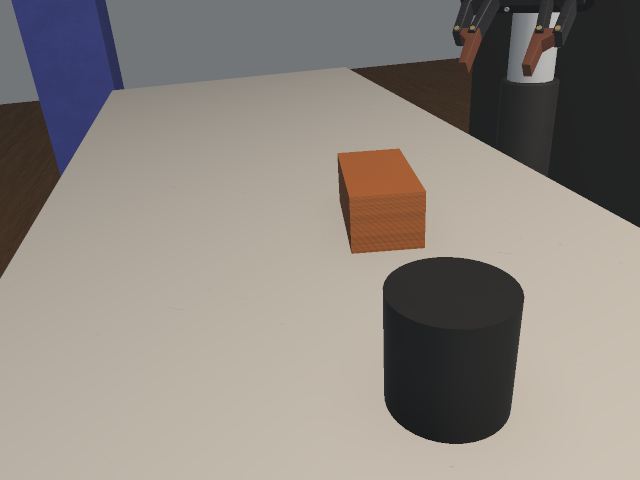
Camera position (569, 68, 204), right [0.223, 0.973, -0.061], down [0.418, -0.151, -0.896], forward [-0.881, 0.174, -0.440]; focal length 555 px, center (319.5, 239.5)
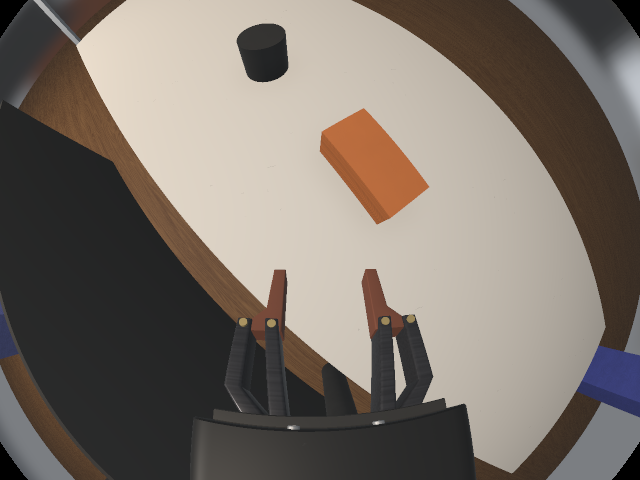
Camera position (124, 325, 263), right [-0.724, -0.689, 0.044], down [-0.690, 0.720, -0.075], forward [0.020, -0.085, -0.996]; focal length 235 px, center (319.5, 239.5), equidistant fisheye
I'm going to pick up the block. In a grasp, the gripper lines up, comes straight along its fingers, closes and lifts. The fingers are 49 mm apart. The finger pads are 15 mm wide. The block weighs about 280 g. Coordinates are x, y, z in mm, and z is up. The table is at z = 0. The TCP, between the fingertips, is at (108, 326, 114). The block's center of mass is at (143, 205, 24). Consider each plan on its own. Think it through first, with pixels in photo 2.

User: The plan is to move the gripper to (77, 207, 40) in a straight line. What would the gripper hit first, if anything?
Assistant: Path of the gripper's tip: (325, 276) to (420, 206)
Height above the table: 114 mm to 40 mm
After 124 mm, a finger hits the block at (388, 214).
Answer: The block

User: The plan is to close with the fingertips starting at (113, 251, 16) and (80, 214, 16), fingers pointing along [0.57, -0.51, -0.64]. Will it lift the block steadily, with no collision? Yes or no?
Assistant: Open fingertips: (363, 215) and (404, 212)
Their height above the table: 16 mm
Way in: clear.
The fingers overlap it by 18 mm from their tips.
They meet a corner or a slope.
That's too steep for friction to hold.
Answer: No
